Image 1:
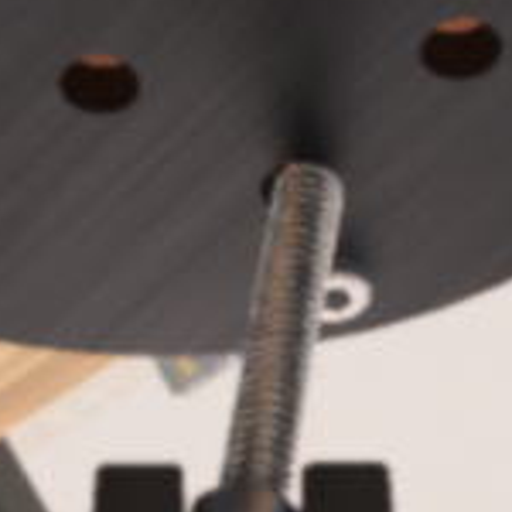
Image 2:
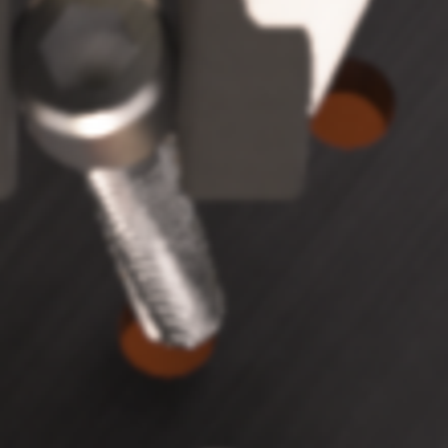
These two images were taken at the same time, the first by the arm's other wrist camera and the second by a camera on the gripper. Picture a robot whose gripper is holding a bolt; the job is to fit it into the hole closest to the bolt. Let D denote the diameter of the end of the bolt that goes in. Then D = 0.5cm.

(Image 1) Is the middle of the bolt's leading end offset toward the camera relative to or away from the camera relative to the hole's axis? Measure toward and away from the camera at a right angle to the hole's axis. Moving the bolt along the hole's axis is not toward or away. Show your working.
Image 1: leading end at [310, 185], hole at [298, 189]
Image 2: leading end at [182, 309], hole at [167, 329]
Let g be the gap along the axis, d the offset away from image 1's camera, and s the offset to the right in image 1
s ≈ 0.9 mm
In image 1 it looks -0.3 mm out along the axis: 0.74 g + 0.67 d = -0.3
In image 2 it looks 1.2 mm out along the axis: 0.34 g - 0.93 d + 0.12 s = 1.2
Solving: g = 0.5 mm, d = -1.0 mm
=> toward

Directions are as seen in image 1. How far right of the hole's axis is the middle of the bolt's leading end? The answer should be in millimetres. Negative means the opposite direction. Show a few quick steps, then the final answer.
Leading end at [310, 185], hole at [298, 189]
Gap along the axis ≈ 0.5 mm
Pushed straight in, it lands at [310, 180]
Its miss has a component of 11.8 px right
Scale that way ≈ 13.41 px/mm
Offset = 11.8 / 13.41 = 0.9 mm
=> 0.9

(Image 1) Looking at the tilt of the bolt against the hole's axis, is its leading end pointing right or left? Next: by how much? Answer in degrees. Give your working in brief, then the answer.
Leading end at [310, 185]
20 mm back along its center line: [270, 400]
If it were straight, that would be at [316, 403]
The difference has a component of 46.2 px left
At about 14.58 px/mm, that's 46.2 / 14.58 = 3.2 mm
Its back end leans asin(3.2 / 20) = 9° that way, so its leading end points right
=> right, 9°

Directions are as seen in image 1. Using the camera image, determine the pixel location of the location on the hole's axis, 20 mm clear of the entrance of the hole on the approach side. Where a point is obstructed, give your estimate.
[303, 406]

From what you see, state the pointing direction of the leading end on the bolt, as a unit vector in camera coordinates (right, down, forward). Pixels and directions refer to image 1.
[0.15, -0.81, 0.57]

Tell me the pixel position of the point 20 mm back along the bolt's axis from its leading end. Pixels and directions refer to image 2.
[133, 174]

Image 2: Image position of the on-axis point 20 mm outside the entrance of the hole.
[179, 195]

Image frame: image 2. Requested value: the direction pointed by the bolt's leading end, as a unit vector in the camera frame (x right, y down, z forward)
[0.16, 0.15, 0.98]

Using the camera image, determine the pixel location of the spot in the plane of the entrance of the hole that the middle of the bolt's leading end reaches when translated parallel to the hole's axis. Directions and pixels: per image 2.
[181, 312]
